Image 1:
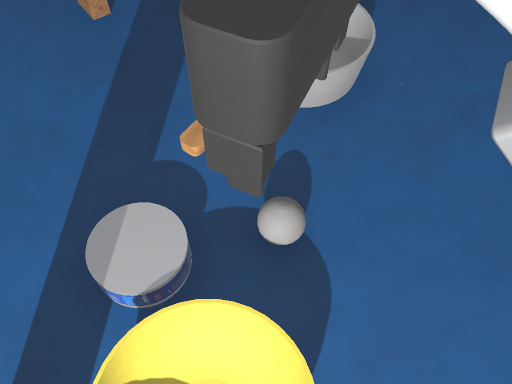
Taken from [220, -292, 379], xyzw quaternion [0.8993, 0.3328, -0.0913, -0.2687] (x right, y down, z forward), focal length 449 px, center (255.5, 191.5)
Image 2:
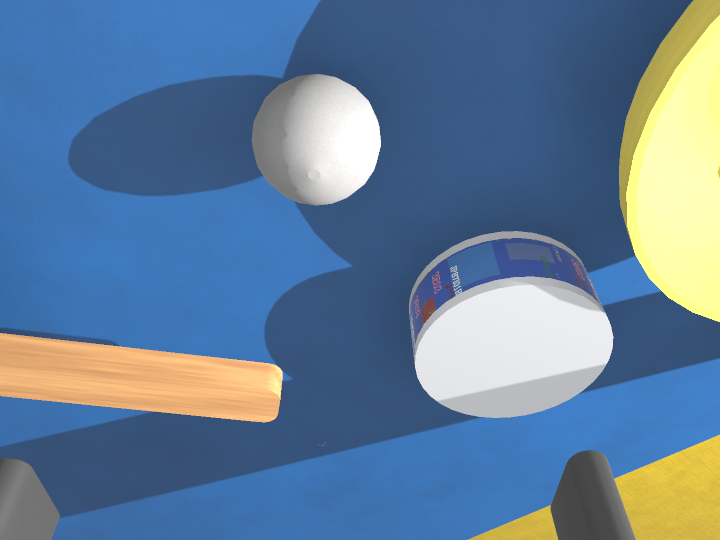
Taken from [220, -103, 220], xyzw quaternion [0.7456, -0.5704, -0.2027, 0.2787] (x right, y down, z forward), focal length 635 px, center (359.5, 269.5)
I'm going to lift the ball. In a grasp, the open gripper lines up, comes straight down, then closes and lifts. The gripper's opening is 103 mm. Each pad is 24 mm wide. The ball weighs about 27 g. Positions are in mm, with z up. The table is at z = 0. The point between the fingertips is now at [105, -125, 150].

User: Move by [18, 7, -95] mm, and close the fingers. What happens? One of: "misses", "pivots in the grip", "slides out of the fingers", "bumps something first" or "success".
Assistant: misses
